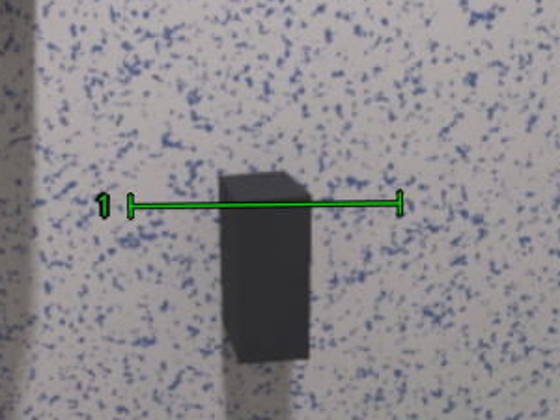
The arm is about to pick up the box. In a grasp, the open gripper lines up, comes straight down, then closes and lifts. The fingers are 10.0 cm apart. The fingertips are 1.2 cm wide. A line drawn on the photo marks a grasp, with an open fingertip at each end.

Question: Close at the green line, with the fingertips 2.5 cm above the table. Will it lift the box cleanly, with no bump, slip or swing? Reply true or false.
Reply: true
